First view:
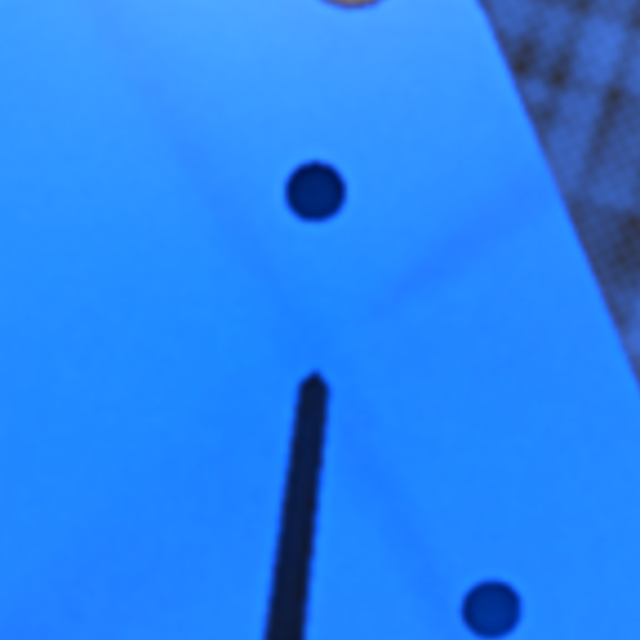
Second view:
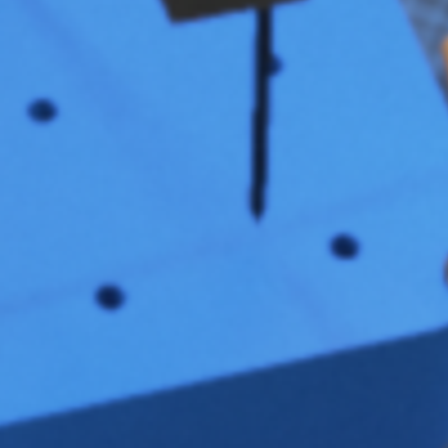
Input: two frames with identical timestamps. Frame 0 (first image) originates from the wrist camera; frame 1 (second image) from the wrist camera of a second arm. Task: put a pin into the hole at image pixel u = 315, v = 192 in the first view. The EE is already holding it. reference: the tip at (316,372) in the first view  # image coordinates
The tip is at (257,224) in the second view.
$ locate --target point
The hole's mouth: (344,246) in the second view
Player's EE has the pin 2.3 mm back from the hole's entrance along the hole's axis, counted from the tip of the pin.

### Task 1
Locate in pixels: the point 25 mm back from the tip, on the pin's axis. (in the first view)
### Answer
(290,583)

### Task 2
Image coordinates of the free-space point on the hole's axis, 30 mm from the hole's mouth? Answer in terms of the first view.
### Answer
(324,349)

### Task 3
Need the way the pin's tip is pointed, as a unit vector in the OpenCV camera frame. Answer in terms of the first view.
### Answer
[0.00, -0.13, 0.99]

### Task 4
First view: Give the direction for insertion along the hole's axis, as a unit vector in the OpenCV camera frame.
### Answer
[-0.06, -0.06, 1.00]

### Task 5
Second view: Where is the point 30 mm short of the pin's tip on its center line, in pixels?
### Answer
(263,25)

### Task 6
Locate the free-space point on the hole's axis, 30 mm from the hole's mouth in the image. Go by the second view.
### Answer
(379,65)

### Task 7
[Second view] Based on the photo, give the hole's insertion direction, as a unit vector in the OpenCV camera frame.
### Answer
[0.00, 0.55, 0.84]

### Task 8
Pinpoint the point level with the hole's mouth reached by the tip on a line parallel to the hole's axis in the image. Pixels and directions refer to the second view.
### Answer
(255,237)

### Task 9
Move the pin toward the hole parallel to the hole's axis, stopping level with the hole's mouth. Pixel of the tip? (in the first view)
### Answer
(315,359)

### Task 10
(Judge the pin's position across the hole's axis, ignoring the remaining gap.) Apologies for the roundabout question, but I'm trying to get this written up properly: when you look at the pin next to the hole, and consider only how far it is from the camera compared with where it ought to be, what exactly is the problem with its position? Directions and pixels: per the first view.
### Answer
It's too far from the camera

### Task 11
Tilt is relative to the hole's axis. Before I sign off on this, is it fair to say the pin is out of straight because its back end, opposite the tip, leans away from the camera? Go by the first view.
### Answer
Yes

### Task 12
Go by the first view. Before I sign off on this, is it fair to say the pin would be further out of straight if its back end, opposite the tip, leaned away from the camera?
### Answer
Yes
